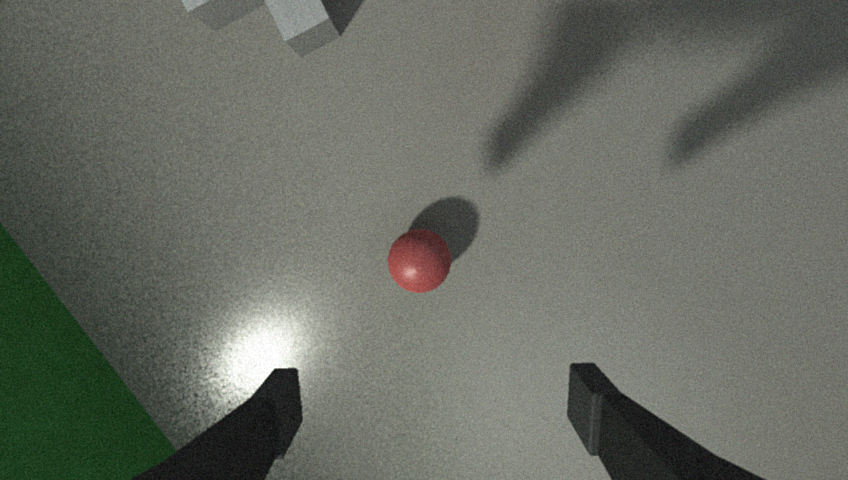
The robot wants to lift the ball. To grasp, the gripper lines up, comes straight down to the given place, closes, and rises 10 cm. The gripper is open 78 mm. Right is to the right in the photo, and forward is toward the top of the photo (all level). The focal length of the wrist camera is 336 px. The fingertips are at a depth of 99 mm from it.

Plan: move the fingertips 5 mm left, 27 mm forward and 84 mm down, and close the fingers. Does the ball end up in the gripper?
Yes.

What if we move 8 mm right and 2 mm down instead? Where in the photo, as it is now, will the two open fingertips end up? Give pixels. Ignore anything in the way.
[329, 391] and [591, 386]

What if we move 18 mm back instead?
[305, 447] and [563, 444]

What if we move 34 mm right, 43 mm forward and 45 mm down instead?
[419, 229] and [615, 224]

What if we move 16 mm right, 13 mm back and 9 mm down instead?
[364, 412] and [604, 408]
